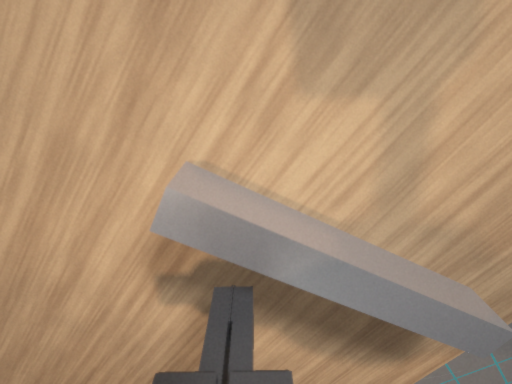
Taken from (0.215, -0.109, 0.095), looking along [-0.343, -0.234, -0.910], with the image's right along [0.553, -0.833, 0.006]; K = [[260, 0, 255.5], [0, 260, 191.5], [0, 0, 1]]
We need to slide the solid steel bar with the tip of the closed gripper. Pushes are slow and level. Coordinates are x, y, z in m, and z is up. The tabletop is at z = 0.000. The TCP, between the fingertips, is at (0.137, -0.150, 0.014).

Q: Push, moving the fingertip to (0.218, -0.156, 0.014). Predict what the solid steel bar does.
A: It slides, and turns clockwise by about 45° (seen from above).

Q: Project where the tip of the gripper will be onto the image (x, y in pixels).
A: (380, 154)
